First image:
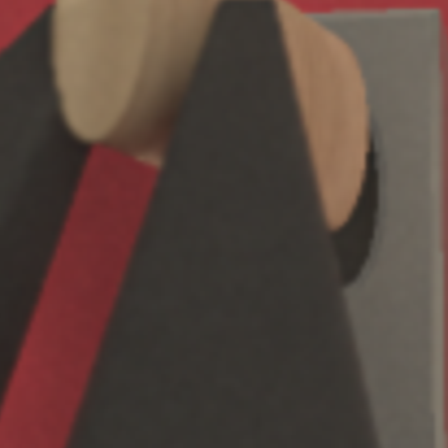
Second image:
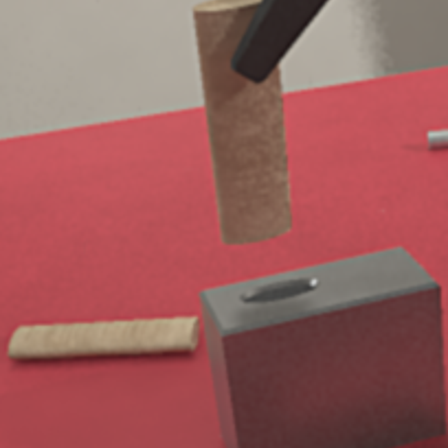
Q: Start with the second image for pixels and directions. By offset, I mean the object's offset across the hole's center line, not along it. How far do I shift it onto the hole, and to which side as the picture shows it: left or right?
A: 3.4 mm to the right
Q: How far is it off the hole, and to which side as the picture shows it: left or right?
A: 3.4 mm to the left
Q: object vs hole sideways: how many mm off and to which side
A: 3.4 mm, left
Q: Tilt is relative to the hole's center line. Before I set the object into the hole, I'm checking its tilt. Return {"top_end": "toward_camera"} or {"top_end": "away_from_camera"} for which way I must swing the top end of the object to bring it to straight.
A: {"top_end": "away_from_camera"}
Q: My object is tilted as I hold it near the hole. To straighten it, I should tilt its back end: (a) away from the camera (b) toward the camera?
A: a
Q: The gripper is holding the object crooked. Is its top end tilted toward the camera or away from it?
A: toward
